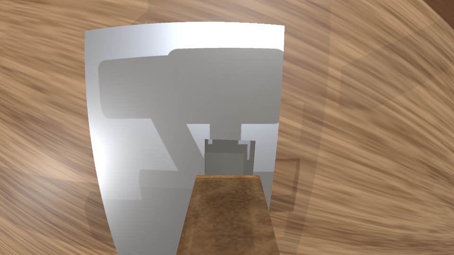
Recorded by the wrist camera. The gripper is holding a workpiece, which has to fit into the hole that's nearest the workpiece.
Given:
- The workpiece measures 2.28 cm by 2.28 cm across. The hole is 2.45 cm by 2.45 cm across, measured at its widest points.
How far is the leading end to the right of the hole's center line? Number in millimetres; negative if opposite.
0
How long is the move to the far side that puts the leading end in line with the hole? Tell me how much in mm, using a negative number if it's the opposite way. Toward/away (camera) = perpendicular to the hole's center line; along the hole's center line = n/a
-2
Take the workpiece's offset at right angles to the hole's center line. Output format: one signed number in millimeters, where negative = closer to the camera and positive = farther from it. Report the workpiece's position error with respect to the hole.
2
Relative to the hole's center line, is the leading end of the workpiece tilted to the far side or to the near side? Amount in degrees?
0°
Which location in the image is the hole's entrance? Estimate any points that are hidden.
(229, 163)
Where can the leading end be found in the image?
(227, 201)
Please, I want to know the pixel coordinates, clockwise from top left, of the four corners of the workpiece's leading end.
(196, 174), (259, 175), (255, 223), (199, 223)
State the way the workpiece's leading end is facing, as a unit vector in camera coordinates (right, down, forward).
[0.00, -0.27, 0.96]
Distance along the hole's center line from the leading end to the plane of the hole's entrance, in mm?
32 mm
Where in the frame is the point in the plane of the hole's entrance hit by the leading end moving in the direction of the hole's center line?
(228, 166)
